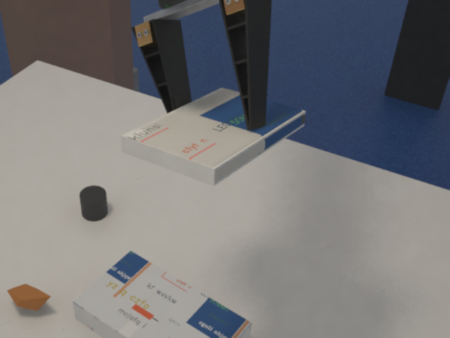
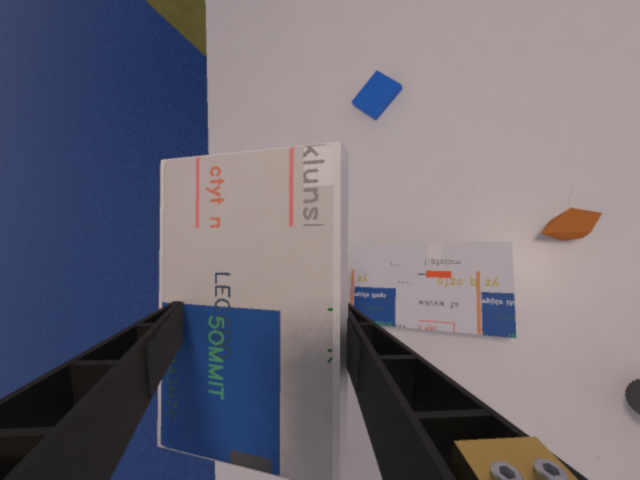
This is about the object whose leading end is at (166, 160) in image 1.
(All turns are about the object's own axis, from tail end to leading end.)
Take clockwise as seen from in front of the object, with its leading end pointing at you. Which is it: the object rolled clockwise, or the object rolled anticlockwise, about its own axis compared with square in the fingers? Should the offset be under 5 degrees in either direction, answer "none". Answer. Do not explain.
Clockwise
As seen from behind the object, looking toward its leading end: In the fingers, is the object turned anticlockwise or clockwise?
Anticlockwise
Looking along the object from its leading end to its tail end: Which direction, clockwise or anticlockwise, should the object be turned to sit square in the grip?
Anticlockwise
